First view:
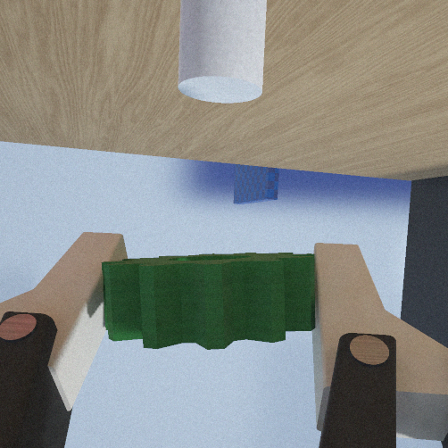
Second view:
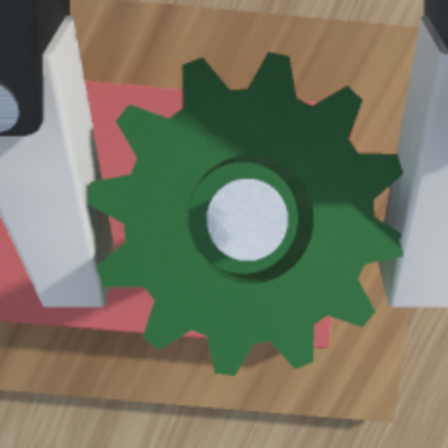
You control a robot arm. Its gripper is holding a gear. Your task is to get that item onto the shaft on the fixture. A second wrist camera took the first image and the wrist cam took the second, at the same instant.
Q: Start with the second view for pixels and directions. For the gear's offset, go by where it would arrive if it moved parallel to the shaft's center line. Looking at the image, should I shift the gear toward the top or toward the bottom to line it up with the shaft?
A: Shift it toward the bottom of the image.
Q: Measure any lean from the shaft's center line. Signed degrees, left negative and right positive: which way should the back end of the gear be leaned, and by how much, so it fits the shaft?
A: -4.6°
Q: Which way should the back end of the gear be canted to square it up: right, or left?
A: It should be canted left.
